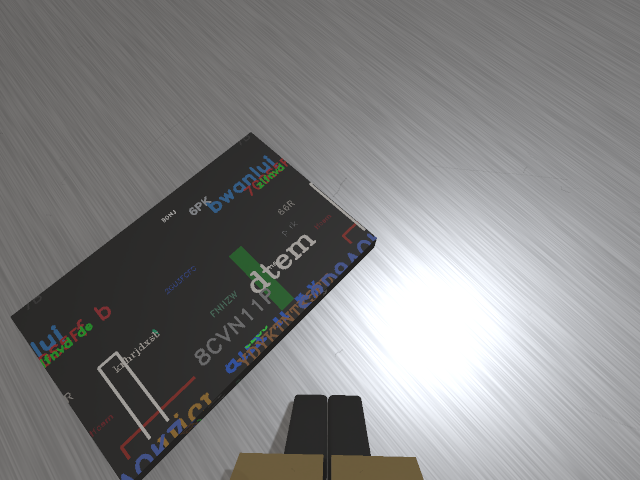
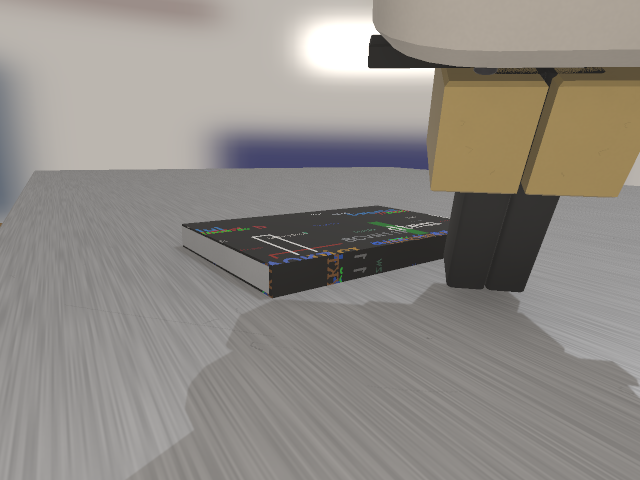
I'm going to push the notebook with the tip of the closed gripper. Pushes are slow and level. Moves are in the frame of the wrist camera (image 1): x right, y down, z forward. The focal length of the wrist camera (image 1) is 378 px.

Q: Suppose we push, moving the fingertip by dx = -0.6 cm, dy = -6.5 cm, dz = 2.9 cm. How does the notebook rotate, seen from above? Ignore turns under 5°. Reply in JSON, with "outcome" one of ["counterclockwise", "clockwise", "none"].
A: {"outcome": "counterclockwise"}

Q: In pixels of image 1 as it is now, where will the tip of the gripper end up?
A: (314, 253)

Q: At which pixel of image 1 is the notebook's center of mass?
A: (203, 280)

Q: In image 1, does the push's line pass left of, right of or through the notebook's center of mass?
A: Right of it
